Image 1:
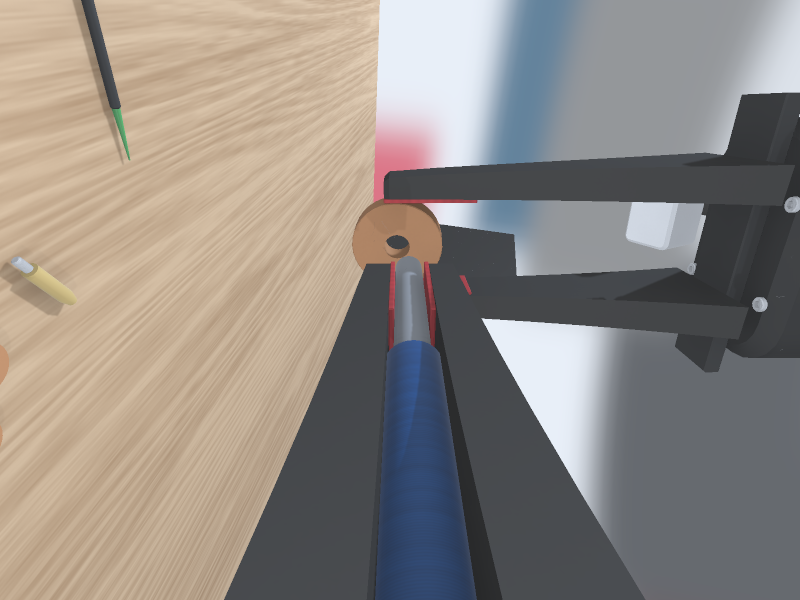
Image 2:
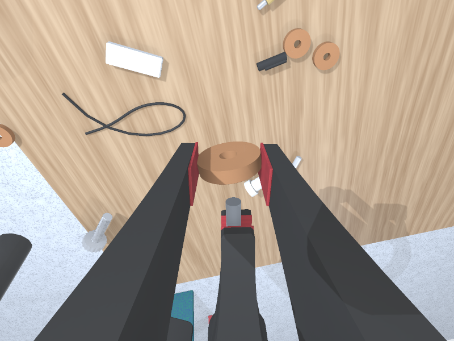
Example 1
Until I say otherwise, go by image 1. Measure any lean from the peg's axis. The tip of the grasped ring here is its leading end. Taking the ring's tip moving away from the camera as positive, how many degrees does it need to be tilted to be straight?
-7.3°

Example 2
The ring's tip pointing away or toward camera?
away

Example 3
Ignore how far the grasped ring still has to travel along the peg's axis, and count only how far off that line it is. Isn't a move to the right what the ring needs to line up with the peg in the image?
Yes

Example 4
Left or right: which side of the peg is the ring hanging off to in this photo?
left

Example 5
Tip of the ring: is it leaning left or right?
Left.

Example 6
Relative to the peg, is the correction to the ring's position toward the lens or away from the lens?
Away from the lens

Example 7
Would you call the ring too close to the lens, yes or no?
Yes

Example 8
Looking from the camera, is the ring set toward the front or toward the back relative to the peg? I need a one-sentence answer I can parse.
It is set toward the front.
